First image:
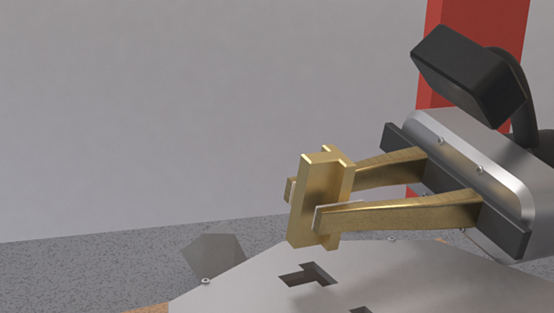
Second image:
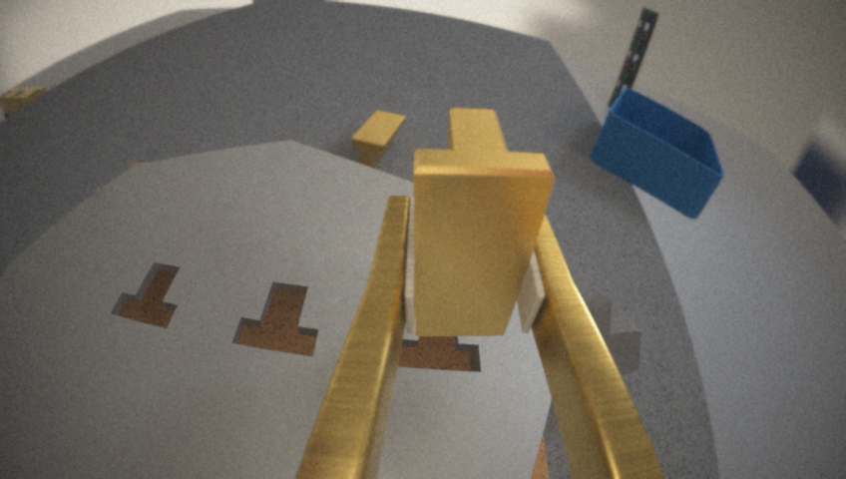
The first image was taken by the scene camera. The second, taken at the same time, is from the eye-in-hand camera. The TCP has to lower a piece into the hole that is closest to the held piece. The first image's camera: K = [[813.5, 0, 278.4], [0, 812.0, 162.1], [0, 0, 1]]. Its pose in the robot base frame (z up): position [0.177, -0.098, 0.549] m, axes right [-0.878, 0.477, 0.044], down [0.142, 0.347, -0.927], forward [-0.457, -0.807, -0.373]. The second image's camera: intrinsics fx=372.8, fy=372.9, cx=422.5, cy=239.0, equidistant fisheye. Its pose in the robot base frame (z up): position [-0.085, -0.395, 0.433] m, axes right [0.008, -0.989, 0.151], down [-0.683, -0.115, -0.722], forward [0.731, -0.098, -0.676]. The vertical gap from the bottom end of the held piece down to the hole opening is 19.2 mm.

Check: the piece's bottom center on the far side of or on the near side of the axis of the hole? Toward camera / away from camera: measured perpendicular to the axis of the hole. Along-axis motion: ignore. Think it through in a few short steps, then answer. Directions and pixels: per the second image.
The second image: bottom at [458, 301], hole at [438, 333]
The first image: bottom at [308, 241], hole at [304, 276]
Let g be the gap along the axis, d the offset away from the second image's camera, and s the offset to the right in the second image
s ≈ 2.3 mm
In the second image it looks 9.9 mm out along the axis: 0.56 g + 0.83 d - 0.01 s = 9.9
In the first image it looks 17.9 mm out along the axis: 0.87 g - 0.12 d + 0.48 s = 17.9
Solving: g = 19.2 mm, d = -1.0 mm
So: near side
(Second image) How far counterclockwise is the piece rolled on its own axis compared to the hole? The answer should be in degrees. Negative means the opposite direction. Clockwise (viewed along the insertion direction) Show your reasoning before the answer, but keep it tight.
Across its bottom, its midline runs from [419, 301] to [495, 301]
Matched to the hole, that would run from [419, 301] to [495, 301]
So it's rolled about 0°
So: 0
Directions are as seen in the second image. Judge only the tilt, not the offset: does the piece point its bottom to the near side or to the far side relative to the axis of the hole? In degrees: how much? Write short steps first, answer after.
If it were straight, the piece would be seen about 40° from end-on
It's seen about 35° from end-on
Its rear end leans 40 - 35 = 5° to the near side, so its bottom points to the far side
So: 5 degrees to the far side
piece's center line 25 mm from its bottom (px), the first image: [316, 200]
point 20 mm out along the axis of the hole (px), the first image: [307, 242]
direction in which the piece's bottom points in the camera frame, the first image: [-0.15, 0.87, 0.46]
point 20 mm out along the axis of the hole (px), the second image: [451, 294]
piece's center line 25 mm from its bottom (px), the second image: [466, 237]
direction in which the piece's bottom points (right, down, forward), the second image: [-0.01, 0.70, 0.72]
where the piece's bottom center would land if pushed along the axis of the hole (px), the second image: [444, 338]
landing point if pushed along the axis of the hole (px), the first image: [305, 274]
